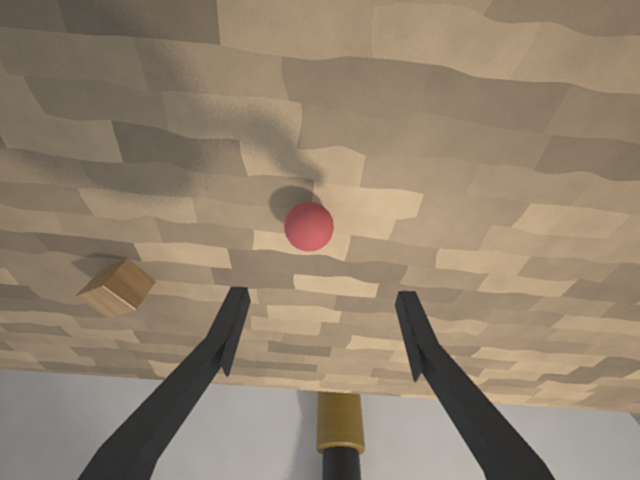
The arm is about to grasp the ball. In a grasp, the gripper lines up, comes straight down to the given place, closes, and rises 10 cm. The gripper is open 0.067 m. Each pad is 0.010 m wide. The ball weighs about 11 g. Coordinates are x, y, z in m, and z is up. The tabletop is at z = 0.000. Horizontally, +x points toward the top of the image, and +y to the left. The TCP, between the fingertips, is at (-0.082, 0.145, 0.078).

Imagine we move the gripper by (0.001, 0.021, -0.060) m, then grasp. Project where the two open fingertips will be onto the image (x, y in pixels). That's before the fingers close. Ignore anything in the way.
(240, 219) and (344, 221)

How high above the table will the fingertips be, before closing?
0.018 m

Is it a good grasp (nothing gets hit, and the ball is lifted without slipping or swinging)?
Yes.
